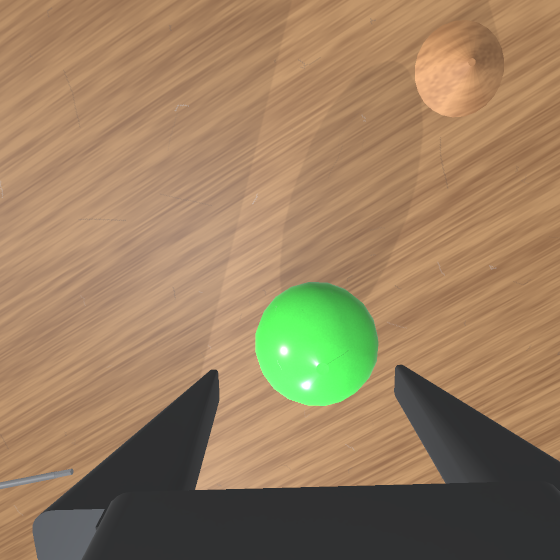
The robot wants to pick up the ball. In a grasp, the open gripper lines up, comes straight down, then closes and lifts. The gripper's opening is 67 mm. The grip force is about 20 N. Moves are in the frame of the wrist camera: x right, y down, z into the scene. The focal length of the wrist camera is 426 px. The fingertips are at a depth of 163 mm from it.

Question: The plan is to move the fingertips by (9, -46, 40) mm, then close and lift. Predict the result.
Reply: The fingers miss it, and close on air.

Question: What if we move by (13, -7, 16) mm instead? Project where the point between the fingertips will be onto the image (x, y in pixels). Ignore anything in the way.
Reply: (335, 355)

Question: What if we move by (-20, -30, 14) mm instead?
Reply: (257, 301)

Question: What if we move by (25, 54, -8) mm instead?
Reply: (377, 536)

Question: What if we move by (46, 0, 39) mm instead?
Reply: (399, 362)
